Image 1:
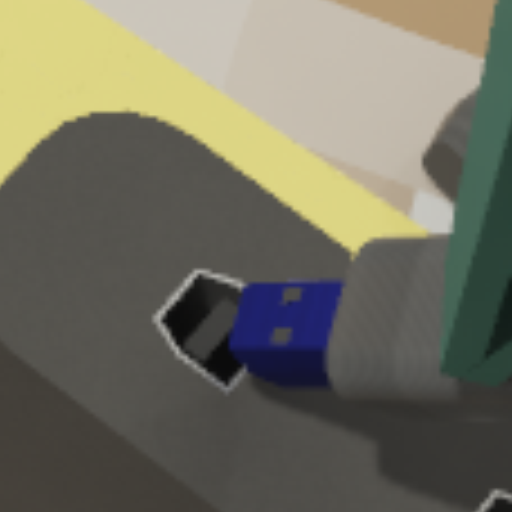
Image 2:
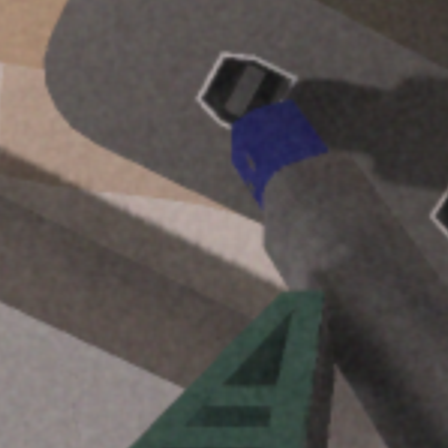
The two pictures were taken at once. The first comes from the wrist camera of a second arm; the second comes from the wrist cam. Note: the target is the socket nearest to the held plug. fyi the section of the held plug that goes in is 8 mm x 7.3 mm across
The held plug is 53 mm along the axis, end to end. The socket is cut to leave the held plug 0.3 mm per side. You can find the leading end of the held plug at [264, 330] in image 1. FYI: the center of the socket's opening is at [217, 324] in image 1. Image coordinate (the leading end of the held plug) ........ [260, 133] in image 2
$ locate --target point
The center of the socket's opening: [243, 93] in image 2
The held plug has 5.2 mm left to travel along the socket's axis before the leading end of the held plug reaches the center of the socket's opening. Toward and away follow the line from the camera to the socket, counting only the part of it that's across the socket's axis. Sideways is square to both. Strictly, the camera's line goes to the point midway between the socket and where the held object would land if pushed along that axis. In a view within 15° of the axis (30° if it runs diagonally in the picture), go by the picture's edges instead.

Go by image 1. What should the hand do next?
Tilt the held plug's back end 34° to the left, pivoting on its tip. Twist it 30° clockwise, as seen from its back end. Shift the held plug 3 mm to the left and 1 mm further from the camera. Then slide it straight in.

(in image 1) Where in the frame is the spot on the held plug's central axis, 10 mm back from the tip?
[358, 328]

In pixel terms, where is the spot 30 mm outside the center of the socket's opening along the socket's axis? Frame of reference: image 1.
[356, 153]

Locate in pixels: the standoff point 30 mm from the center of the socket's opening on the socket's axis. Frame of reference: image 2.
[205, 221]

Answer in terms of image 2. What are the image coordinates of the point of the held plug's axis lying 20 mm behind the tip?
[340, 251]

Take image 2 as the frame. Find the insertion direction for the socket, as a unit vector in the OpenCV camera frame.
[0.00, -0.40, 0.92]

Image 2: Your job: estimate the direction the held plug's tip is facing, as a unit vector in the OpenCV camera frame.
[-0.49, -0.59, 0.65]

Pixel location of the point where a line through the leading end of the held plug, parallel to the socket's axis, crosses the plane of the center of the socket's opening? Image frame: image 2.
[265, 113]

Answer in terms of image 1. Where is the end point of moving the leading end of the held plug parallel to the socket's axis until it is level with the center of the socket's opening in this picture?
[241, 356]

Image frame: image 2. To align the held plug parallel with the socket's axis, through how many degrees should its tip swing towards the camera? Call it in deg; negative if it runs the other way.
-9

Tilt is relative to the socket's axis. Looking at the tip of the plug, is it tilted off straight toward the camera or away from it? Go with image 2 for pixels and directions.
Toward
